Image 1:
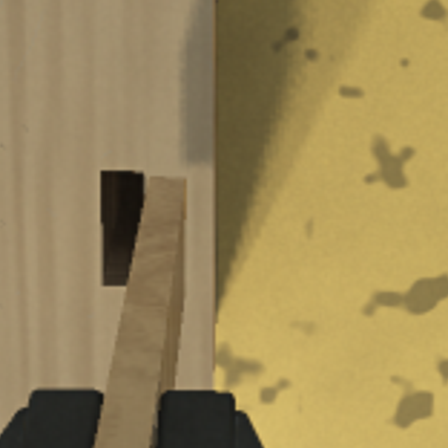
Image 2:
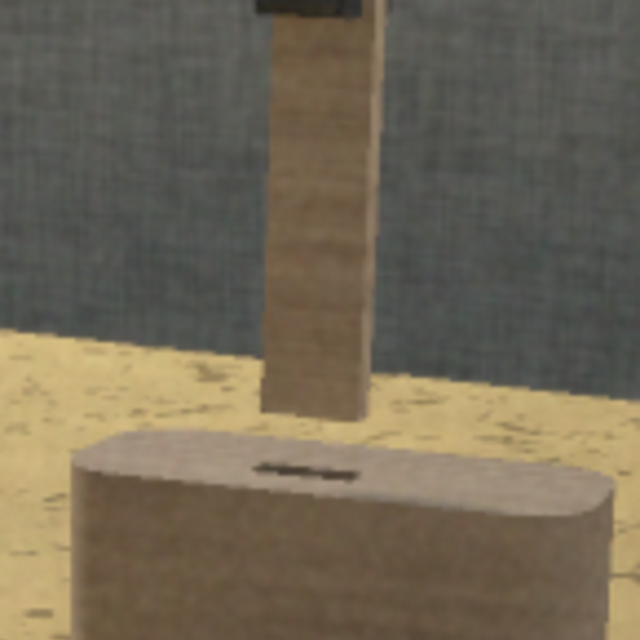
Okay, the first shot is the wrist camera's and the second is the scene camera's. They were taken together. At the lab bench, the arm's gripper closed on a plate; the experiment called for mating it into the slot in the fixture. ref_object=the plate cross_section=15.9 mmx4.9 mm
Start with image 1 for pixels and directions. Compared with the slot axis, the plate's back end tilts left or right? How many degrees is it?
Left, 1°
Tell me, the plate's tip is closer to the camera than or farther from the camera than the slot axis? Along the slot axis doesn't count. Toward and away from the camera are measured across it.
Closer
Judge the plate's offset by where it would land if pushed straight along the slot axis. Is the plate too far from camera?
No
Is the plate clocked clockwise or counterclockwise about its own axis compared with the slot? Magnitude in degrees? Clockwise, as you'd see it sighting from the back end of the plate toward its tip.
0°
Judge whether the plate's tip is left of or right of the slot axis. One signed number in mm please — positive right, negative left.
6
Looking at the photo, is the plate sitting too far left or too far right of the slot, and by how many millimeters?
Too far right, 6 mm
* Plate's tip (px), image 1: (167,233)
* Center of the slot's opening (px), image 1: (123,229)
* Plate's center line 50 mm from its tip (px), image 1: (142,398)
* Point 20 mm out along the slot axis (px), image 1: (112,283)
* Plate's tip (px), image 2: (314,415)
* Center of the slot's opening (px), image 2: (306,472)
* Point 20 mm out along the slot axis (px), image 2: (309,348)
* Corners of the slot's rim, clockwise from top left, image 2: (248,471), (262,462), (363,473), (351,481)
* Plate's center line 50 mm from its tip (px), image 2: (326,89)
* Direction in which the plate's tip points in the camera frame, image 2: [-0.06, 0.98, 0.18]
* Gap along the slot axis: 11 mm
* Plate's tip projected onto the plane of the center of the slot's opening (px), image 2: (313,484)
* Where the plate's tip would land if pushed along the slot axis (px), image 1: (170,205)
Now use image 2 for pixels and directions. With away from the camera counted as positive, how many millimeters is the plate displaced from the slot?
-8 mm
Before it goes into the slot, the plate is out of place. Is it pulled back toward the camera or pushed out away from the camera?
Pulled back
